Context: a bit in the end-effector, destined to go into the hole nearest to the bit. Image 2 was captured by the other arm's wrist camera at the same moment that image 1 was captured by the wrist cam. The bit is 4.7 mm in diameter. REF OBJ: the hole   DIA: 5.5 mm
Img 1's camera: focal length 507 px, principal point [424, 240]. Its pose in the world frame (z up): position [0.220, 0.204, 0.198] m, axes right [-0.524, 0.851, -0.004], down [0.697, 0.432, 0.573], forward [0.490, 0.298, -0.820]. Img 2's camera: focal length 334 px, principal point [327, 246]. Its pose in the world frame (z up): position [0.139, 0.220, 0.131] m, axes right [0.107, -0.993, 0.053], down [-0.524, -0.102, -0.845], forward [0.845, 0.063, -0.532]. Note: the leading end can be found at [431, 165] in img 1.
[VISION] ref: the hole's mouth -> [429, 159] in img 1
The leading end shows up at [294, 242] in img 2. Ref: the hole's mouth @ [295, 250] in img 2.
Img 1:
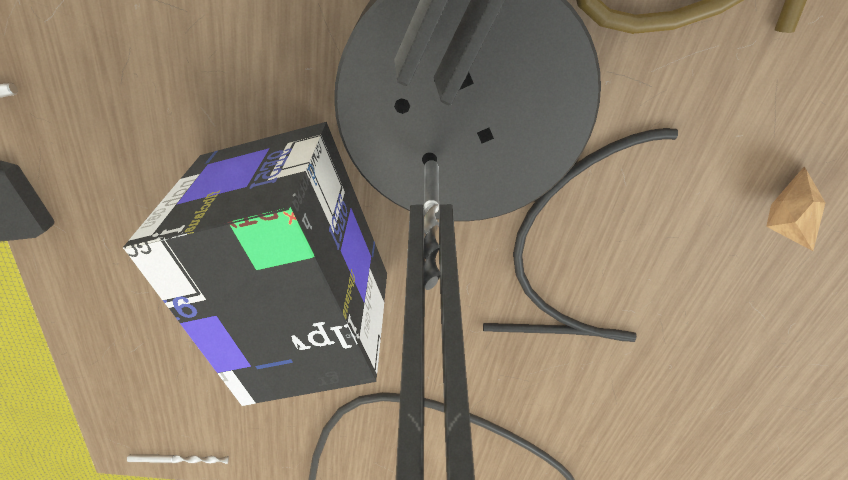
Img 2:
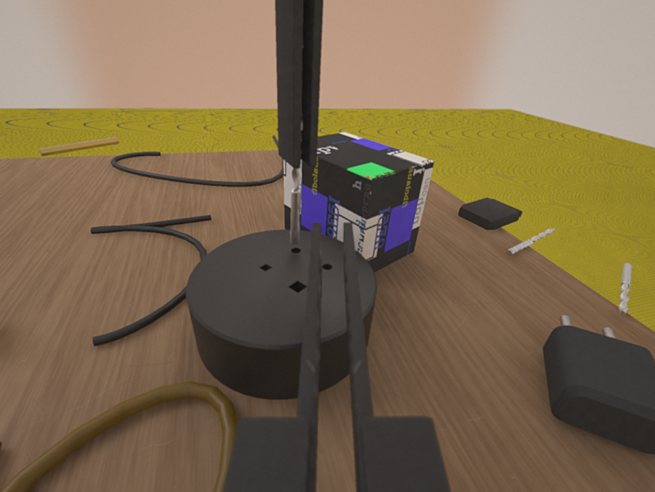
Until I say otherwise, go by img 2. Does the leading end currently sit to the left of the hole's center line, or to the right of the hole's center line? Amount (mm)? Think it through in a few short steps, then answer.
Leading end at [294, 242], hole at [295, 250]
Gap along the axis ≈ 5.0 mm
Pushed straight in, it lands at [294, 250]
Its miss has a component of 1.2 px left
Scale that way ≈ 1.87 px/mm
Offset = 1.2 / 1.87 = 0.6 mm
Final answer: 0.6 mm left
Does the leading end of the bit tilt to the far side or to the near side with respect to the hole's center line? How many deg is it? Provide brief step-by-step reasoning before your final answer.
Leading end at [294, 242]
30 mm back along its center line: [296, 190]
If it were straight, that would be at [294, 189]
The difference has a component of 0.9 px to the near side
At about 0.82 px/mm, that's 0.9 / 0.82 = 1.1 mm
Its back end leans asin(1.1 / 30) = 2° that way, so its leading end points to the far side
Final answer: 2° to the far side
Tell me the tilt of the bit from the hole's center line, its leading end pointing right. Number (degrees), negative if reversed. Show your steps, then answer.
Leading end at [294, 242]
30 mm back along its center line: [296, 190]
If it were straight, that would be at [294, 189]
The difference has a component of 1.3 px right
At about 2.09 px/mm, that's 1.3 / 2.09 = 0.6 mm
Its back end leans asin(0.6 / 30) = 1° that way, so its leading end points left
Final answer: -1
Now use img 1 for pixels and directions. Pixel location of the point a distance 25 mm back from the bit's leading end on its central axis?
[431, 199]
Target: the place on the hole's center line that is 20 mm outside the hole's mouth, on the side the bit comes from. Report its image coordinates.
[429, 186]
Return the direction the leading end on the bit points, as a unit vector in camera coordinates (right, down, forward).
[0.01, -0.54, 0.84]
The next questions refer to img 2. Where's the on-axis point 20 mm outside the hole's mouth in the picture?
[296, 217]
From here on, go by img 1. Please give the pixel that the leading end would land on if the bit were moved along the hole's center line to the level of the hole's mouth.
[431, 159]
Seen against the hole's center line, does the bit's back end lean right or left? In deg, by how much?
0°
